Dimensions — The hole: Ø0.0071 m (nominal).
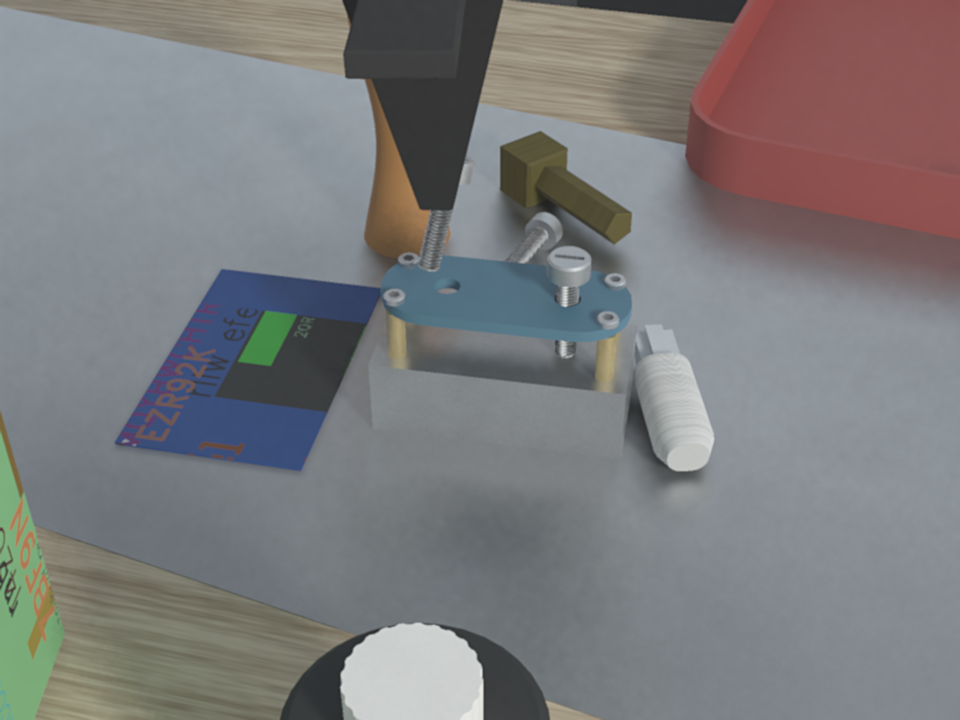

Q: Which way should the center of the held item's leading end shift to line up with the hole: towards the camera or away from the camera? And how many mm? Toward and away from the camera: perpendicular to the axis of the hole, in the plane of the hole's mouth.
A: 0 mm

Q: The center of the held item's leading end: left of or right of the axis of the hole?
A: Left

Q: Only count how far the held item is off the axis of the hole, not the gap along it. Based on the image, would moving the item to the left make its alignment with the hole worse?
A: Yes

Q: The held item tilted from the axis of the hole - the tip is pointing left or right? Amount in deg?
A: Left, 13.9°

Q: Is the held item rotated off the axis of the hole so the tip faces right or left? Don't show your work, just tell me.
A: Left

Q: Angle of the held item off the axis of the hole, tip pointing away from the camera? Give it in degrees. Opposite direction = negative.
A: -13.0

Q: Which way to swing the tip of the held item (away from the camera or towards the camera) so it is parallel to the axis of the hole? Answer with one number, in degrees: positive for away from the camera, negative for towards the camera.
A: 13.0

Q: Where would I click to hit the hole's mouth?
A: [447, 286]

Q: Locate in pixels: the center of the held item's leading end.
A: [428, 267]

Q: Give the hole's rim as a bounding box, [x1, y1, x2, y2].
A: [434, 278, 460, 293]

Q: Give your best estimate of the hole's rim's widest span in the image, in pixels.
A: 26 px

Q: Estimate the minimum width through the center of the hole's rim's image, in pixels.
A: 15 px

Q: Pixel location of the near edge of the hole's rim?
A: [447, 293]

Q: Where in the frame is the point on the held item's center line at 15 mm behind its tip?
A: [440, 215]

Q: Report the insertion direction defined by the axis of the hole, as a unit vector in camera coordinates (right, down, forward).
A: [0.00, 0.78, 0.62]

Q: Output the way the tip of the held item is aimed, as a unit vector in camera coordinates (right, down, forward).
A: [-0.23, 0.88, 0.41]

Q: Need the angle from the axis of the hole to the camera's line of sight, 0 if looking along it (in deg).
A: 54.4°

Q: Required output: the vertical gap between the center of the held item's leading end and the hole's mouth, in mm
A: 6 mm

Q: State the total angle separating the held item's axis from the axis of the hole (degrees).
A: 18.9°

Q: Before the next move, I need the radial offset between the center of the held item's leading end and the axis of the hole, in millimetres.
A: 5 mm
